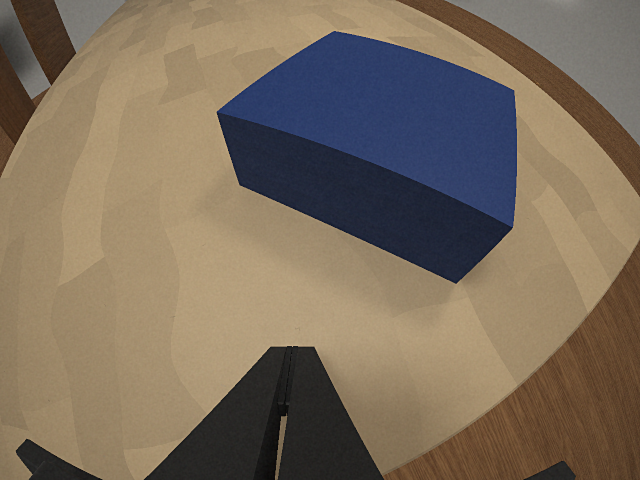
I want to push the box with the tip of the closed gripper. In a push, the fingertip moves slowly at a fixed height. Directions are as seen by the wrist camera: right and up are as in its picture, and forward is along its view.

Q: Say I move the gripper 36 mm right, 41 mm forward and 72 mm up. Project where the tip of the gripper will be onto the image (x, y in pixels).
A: [370, 181]

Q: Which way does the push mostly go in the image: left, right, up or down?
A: up

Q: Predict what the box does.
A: It slides along with almost no turn.
